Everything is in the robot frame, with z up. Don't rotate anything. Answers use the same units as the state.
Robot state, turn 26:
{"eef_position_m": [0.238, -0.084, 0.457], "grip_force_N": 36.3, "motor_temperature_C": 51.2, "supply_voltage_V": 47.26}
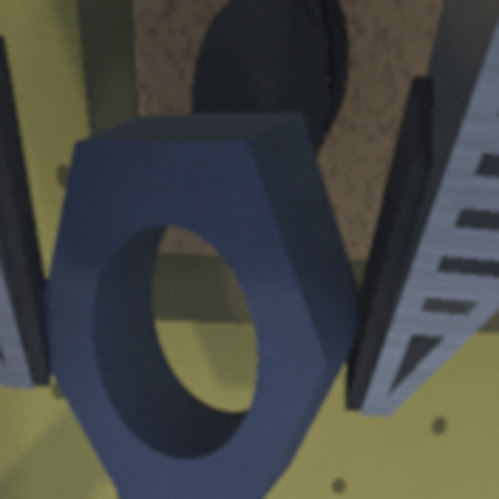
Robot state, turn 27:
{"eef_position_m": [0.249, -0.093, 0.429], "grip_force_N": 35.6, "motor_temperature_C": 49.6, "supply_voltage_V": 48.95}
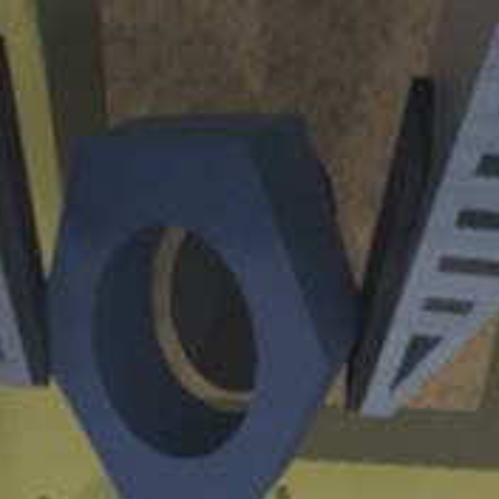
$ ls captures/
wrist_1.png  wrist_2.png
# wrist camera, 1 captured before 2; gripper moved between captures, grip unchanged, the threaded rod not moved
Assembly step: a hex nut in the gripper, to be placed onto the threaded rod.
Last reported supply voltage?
48.95 V
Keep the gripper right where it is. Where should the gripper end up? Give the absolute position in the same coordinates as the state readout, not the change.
[0.249, -0.093, 0.429]
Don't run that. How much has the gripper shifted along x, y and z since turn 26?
[0.011, -0.009, -0.028]
